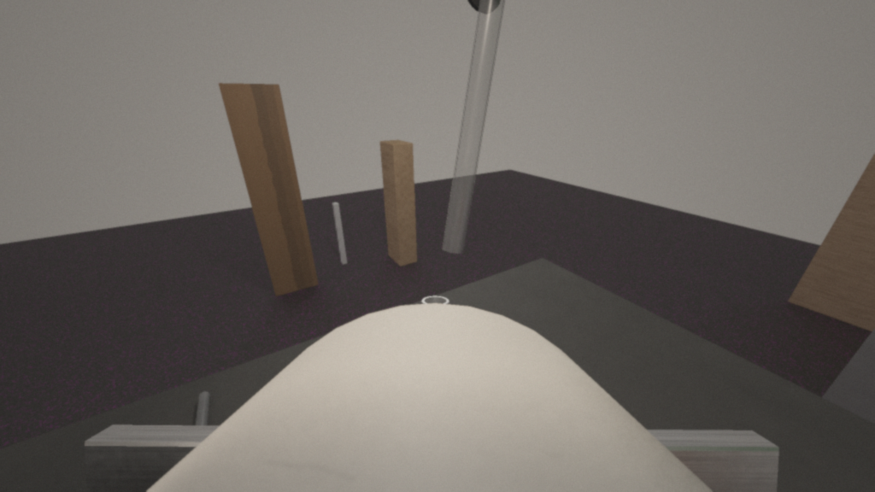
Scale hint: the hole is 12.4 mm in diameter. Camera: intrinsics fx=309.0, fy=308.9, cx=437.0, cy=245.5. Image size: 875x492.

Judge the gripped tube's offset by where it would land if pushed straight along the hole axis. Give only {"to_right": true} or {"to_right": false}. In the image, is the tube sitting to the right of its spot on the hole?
{"to_right": true}
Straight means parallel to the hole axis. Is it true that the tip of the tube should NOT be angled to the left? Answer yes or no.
yes
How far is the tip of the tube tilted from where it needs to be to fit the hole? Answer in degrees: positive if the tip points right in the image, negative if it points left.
-7.6°
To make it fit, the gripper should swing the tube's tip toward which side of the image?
Right
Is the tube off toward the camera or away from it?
toward
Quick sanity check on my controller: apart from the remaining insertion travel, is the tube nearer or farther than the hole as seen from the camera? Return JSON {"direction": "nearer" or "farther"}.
{"direction": "nearer"}
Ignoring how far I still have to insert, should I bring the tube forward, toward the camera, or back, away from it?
I should bring it back.
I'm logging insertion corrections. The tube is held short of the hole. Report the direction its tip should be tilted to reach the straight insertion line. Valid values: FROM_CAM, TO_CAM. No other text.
TO_CAM
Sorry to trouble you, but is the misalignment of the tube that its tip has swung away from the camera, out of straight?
Yes
